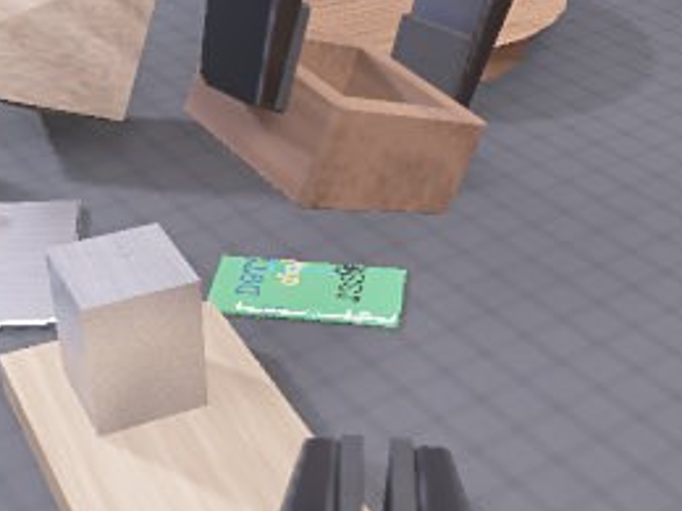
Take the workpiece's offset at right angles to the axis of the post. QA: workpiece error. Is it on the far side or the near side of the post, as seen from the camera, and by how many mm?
Near side, 23.8 mm
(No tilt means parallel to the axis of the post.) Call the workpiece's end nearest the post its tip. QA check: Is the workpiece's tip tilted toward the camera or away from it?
The tip is tilted 6.8° toward the camera.
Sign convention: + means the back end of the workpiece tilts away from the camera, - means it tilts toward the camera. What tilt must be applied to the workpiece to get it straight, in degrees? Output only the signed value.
-6.8
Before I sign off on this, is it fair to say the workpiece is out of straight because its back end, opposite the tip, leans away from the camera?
Yes
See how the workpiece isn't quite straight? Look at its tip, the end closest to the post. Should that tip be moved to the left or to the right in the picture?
Right
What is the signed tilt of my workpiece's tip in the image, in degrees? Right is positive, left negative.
-20.7°
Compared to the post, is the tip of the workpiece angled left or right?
Left.
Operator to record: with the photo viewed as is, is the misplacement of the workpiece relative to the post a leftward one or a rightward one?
Rightward
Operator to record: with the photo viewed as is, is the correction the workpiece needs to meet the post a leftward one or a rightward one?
Leftward
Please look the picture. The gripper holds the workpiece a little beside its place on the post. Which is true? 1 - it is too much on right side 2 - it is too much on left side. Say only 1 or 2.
1
